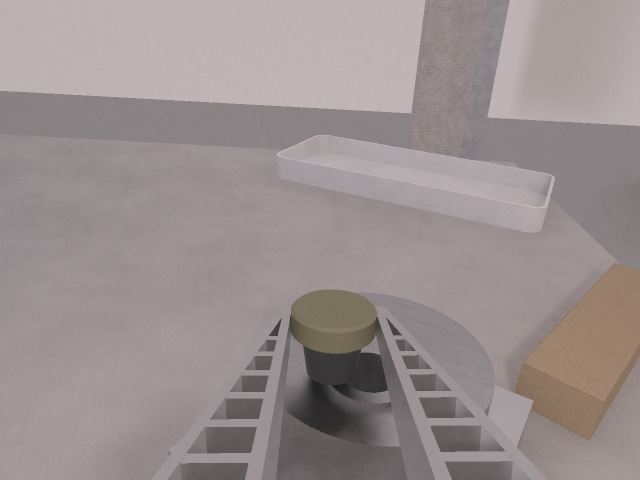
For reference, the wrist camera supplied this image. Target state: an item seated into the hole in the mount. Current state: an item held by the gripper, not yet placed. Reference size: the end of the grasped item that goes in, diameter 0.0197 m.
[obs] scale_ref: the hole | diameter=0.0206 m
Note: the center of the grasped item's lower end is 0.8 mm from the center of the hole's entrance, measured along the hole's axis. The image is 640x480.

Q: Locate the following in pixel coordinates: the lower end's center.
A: (331, 369)
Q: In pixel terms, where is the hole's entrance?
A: (369, 371)
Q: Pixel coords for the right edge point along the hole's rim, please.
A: (399, 375)
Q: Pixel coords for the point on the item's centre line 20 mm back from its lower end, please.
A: (333, 317)
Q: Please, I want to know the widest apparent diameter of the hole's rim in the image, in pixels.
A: 61 px
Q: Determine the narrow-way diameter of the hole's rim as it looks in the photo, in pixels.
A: 39 px
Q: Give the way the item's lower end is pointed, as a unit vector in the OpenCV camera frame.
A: [-0.04, 0.93, 0.36]
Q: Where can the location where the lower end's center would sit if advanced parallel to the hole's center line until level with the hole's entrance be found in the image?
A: (330, 371)
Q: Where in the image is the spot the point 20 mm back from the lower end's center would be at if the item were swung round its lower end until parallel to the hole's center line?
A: (334, 320)
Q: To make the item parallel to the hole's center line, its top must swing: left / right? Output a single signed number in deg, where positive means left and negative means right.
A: -1
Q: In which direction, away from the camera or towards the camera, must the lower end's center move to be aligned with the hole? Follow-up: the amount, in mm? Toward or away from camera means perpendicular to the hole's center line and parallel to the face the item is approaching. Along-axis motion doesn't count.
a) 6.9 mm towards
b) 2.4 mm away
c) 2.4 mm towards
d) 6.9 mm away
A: b
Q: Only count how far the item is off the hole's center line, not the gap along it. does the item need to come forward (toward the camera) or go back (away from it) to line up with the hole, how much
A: back, 2.4 mm
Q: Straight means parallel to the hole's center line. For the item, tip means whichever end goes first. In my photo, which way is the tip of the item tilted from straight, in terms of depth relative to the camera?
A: Toward the camera
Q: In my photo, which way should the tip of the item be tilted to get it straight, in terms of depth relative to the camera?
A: Away from the camera
